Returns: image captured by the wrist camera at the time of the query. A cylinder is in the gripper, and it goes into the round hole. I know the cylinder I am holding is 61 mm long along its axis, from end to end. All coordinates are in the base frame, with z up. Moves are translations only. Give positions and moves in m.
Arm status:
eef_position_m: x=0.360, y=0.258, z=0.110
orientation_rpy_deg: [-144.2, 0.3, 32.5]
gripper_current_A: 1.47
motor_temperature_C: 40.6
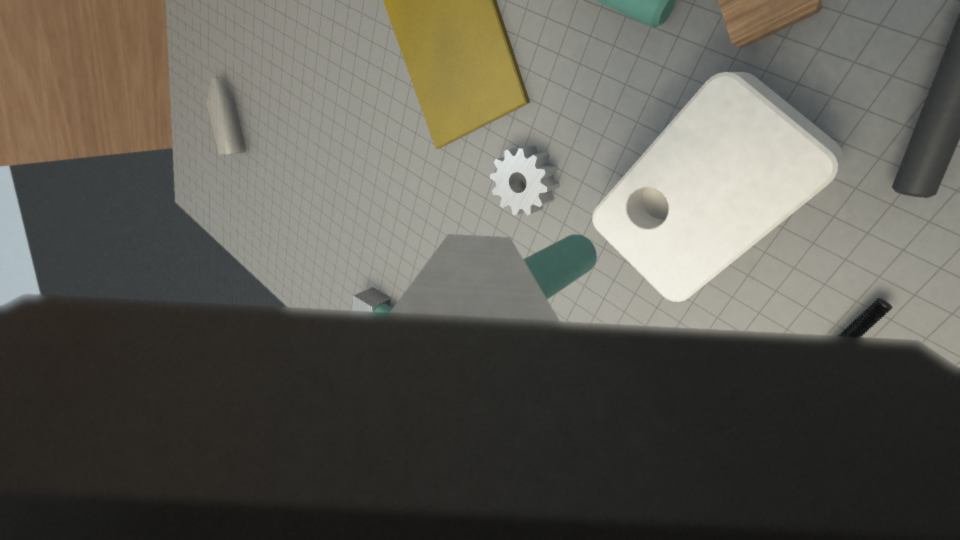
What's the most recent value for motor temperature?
40.6 C
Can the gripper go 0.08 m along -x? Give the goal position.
x=0.280, y=0.258, z=0.110
